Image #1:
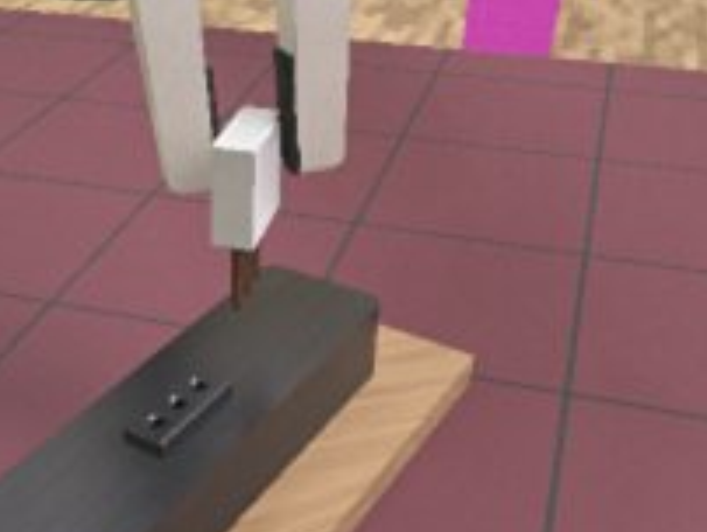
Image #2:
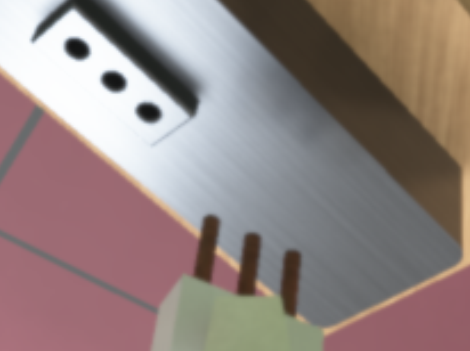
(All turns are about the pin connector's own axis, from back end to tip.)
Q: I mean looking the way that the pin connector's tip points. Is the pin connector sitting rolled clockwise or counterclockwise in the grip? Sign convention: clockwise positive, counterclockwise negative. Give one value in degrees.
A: 29
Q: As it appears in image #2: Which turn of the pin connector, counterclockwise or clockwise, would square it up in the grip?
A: Counterclockwise
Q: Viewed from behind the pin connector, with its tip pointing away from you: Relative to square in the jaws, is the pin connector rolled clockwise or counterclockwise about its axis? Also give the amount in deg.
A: Clockwise, 29 degrees
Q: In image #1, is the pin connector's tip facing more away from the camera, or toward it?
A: Away
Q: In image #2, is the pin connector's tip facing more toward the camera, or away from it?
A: Away
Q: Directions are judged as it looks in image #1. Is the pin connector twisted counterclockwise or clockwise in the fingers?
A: Clockwise
